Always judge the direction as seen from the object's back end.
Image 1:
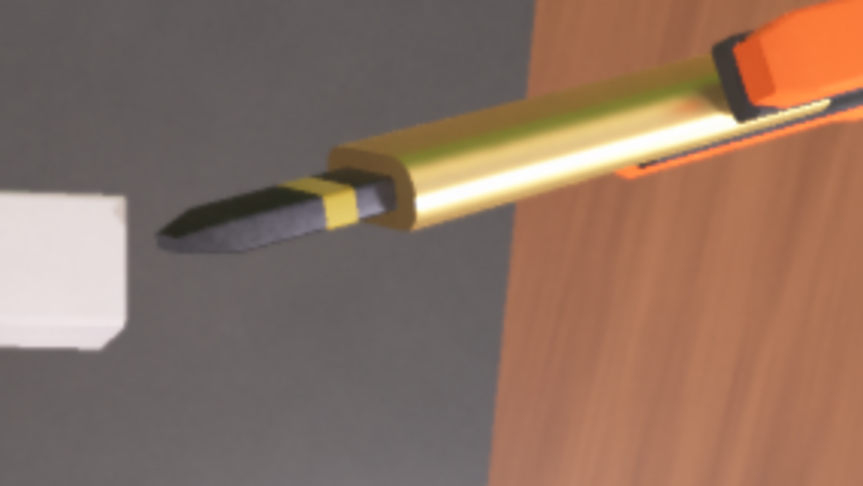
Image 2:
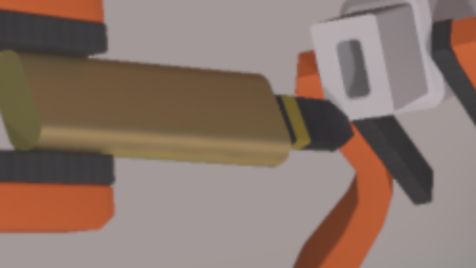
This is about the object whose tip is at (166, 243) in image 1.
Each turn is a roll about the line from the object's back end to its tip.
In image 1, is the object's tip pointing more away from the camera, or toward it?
Toward
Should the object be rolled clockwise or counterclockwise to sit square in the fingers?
Clockwise
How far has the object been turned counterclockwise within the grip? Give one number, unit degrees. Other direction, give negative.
21
